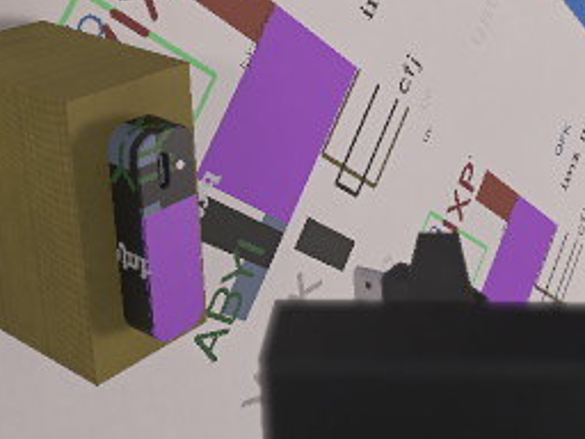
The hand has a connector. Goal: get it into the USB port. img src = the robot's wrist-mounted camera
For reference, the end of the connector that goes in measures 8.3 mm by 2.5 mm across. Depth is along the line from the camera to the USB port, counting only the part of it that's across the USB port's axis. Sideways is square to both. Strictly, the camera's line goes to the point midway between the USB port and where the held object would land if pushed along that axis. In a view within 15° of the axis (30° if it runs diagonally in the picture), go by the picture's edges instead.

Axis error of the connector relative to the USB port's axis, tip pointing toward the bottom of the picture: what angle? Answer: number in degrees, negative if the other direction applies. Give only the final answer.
6
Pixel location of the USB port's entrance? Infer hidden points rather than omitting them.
(163, 170)
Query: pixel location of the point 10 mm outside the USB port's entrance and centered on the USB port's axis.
(194, 182)
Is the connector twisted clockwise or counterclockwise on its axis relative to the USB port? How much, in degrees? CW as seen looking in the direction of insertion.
0°
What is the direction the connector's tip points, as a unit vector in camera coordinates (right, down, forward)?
[-0.87, -0.11, 0.48]
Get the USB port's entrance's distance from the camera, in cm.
23.9 cm
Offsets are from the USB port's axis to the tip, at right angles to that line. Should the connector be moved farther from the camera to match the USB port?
Yes
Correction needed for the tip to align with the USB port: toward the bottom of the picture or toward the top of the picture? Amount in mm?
Up, 7.2 mm
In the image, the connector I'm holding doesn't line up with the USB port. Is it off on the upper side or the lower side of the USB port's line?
lower
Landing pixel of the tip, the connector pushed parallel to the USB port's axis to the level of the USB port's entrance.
(112, 186)
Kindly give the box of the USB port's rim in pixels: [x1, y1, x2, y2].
[157, 152, 170, 189]
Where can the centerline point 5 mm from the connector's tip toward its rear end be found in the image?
(381, 293)
